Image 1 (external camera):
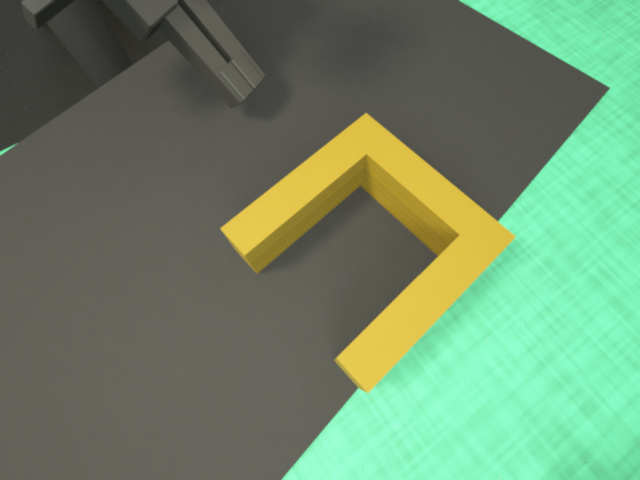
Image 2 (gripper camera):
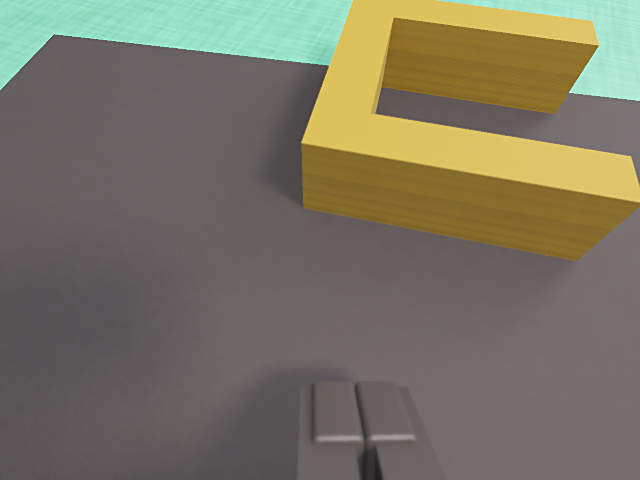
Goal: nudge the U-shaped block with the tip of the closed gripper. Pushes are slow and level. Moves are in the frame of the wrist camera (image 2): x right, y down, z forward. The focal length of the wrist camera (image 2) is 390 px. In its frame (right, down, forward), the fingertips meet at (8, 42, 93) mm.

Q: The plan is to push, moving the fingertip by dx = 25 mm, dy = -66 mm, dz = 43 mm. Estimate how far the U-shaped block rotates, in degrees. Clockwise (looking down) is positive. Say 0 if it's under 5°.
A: 0
